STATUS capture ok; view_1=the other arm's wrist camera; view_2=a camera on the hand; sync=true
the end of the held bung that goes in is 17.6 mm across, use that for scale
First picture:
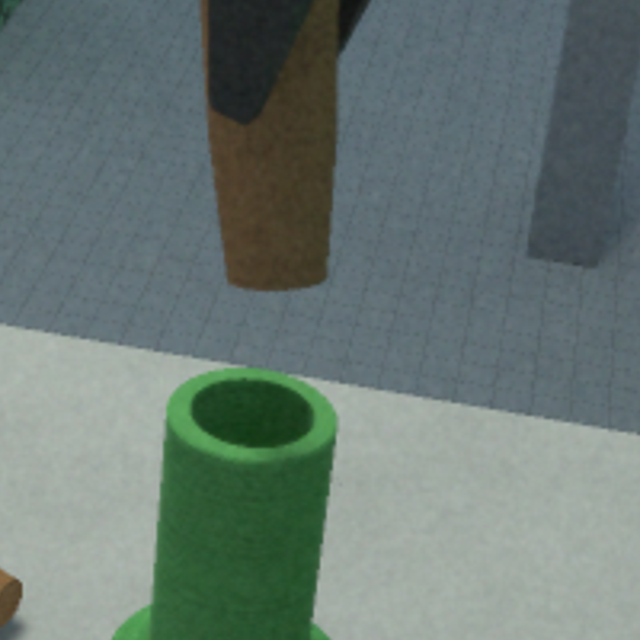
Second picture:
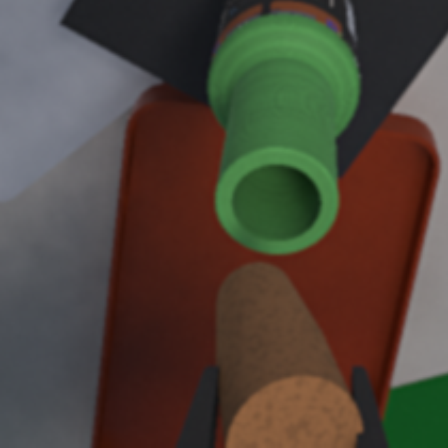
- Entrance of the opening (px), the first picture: (252, 412)
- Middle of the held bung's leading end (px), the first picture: (276, 279)
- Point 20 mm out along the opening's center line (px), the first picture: (264, 294)
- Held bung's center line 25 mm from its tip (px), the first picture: (271, 99)
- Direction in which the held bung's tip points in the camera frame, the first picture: [0.05, 0.97, 0.25]
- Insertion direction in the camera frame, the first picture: [-0.05, 0.86, 0.51]
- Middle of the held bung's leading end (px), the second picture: (255, 300)
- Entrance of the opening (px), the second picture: (276, 203)
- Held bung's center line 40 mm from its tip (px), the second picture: (294, 439)
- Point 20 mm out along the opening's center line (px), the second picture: (272, 268)
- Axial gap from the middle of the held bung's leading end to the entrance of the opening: 24.9 mm
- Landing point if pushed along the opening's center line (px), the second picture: (262, 215)
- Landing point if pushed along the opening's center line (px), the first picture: (261, 428)
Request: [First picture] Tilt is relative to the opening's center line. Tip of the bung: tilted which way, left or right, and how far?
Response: 7.5° to the right
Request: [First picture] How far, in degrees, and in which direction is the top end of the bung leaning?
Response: 7.5° to the left
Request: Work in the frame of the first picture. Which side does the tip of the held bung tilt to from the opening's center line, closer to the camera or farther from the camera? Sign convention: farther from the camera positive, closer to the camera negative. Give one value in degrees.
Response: -15.9
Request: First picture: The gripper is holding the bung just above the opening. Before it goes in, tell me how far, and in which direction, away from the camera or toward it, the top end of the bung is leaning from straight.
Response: 15.9 degrees, away from the camera
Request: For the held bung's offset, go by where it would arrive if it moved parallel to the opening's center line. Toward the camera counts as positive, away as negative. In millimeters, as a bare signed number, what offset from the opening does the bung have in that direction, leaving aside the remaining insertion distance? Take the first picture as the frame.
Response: 3.9
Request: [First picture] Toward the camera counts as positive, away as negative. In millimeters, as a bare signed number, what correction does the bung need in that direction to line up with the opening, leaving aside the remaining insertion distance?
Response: -3.9
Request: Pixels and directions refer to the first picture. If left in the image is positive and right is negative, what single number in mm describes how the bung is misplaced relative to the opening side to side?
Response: -1.5 mm
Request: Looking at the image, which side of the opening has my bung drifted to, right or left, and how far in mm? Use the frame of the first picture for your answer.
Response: Right, 1.5 mm
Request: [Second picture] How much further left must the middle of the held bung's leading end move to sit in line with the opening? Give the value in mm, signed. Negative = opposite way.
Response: -2.7
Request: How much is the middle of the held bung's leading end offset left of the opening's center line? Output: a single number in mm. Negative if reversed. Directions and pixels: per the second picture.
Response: 2.7
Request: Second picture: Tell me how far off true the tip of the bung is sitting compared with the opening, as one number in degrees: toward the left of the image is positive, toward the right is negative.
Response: 10.0°
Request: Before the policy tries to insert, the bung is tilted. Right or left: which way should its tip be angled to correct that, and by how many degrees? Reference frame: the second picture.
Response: Right, 10.0 degrees
